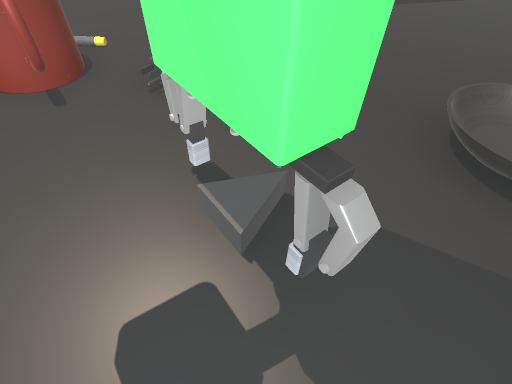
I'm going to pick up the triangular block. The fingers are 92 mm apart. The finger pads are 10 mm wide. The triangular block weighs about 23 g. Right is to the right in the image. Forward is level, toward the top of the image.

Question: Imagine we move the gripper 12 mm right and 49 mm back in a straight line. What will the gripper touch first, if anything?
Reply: The triangular block
